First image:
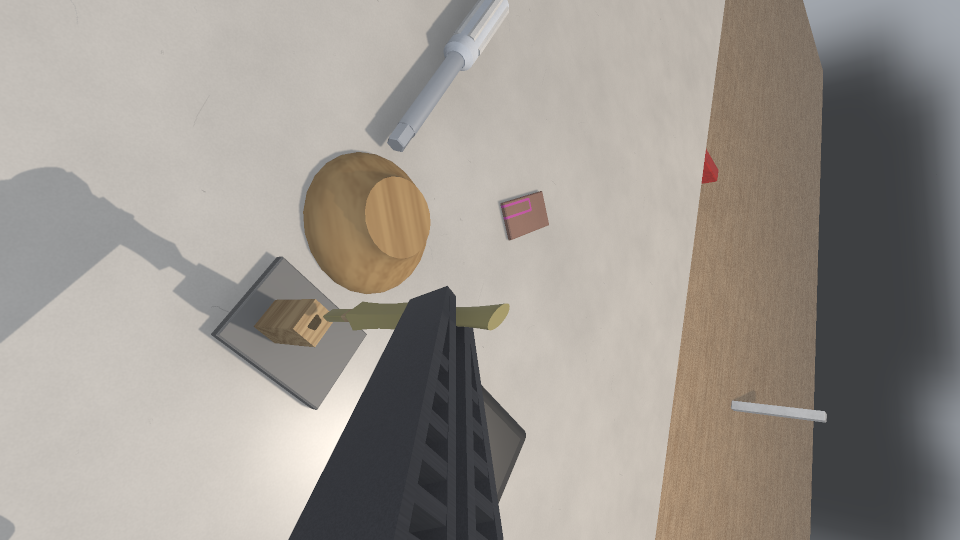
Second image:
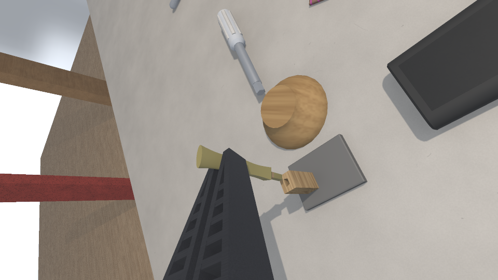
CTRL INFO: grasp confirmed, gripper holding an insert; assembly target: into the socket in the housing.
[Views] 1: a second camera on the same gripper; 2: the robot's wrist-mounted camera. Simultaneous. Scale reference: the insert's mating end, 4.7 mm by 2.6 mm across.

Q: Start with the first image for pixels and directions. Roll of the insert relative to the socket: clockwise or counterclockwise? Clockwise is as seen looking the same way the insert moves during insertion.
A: Clockwise
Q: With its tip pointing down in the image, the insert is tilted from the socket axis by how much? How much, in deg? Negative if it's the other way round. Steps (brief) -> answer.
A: Tip at (329, 315)
50 mm back along its center line: (451, 316)
If it were straight, that would be at (435, 318)
The difference has a component of 2.5 px up in the image
At about 3.92 px/mm, that's 2.5 / 3.92 = 0.6 mm
Its back end leans asin(0.6 / 50) = 1° that way, so its tip points down in the image
=> 1
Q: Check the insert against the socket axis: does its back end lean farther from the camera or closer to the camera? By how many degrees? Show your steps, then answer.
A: If it were straight, the insert would be seen about 31° from end-on
It's seen about 38° from end-on
Its back end leans 38 - 31 = 7° farther from the camera, so its tip points closer to the camera
=> Farther, 7 degrees
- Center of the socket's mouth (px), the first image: (315, 323)
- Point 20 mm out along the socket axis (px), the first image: (350, 324)
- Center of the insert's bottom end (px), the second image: (280, 177)
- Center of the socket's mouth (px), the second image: (286, 182)
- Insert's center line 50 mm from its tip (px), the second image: (222, 162)
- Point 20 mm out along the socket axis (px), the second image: (266, 181)
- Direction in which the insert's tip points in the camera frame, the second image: [0.66, 0.26, 0.70]
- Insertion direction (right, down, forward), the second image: [0.70, 0.15, 0.70]
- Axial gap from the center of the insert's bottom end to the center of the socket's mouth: 4.9 mm
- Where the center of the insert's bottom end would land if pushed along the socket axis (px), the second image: (285, 177)
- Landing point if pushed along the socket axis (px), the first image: (321, 315)
